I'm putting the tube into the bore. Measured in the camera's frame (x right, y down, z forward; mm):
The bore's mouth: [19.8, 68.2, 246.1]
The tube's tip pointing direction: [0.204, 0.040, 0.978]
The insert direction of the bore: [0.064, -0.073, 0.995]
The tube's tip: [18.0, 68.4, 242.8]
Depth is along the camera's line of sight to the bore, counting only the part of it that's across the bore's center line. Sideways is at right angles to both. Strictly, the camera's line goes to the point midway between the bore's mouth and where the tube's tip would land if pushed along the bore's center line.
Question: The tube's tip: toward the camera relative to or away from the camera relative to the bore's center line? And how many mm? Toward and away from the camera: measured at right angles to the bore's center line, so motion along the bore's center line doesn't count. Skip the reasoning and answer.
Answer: Toward, 0.1 mm
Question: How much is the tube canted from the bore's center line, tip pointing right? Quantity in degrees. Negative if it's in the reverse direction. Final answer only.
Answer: 8
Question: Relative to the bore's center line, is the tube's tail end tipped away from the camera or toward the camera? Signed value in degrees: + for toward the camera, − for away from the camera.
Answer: 7
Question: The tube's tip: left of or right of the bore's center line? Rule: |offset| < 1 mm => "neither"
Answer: Left
